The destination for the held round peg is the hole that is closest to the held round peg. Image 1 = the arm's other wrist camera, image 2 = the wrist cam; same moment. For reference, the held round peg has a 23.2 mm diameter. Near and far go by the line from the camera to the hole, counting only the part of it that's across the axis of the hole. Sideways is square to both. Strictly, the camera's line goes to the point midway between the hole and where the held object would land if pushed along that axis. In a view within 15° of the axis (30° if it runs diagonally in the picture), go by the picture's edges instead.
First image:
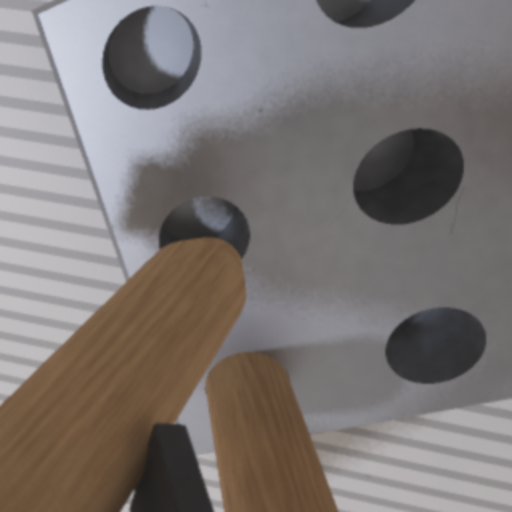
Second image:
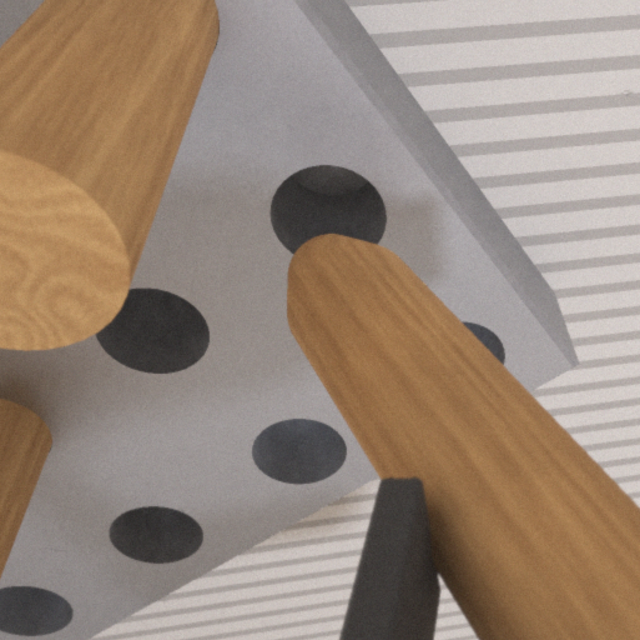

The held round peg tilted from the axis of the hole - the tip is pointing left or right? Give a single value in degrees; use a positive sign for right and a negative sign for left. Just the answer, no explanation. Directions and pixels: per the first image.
20

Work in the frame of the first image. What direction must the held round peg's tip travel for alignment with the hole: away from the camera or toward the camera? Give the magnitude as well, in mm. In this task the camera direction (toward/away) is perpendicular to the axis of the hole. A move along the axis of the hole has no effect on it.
0.0 mm

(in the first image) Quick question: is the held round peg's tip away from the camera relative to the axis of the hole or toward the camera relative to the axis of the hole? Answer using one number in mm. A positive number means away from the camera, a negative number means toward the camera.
0.0
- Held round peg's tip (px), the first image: (209, 267)
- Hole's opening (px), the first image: (203, 239)
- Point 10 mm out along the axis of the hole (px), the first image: (206, 251)
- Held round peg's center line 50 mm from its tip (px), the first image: (132, 364)
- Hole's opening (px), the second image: (329, 217)
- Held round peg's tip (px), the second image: (328, 272)
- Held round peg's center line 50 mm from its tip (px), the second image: (436, 412)
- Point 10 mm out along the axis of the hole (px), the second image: (328, 242)
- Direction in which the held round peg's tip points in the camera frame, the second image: [-0.49, -0.48, 0.73]
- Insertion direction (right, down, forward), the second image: [-0.17, -0.62, 0.76]
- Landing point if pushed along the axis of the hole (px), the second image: (329, 217)
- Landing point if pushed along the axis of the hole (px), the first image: (203, 239)

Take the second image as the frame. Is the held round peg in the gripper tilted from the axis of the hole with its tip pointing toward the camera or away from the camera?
Away

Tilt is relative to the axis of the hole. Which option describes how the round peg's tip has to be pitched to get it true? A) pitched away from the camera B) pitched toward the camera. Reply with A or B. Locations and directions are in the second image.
B

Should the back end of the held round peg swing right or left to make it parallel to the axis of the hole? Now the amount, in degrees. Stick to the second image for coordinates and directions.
Left, 18°

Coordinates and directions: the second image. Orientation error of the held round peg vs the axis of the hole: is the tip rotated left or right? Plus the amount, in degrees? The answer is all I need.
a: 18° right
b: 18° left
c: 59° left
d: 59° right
b
